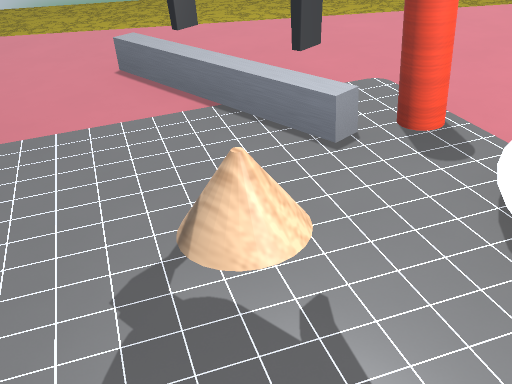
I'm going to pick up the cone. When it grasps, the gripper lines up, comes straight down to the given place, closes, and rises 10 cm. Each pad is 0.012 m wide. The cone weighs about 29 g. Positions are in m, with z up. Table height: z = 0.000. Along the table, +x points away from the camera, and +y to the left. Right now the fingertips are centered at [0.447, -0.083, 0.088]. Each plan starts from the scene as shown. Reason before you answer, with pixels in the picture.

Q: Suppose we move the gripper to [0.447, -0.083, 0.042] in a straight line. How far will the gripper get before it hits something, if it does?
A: Path of the gripper's tip: [239, 35] to [248, 140]
Height above the table: 0.088 m to 0.042 m
Nothing is in the way.
Answer: All the way

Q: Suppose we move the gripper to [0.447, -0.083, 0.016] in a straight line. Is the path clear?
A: Path of the gripper's tip: [239, 35] to [252, 191]
Height above the table: 0.088 m to 0.016 m
Nothing is in the way.
Answer: Yes
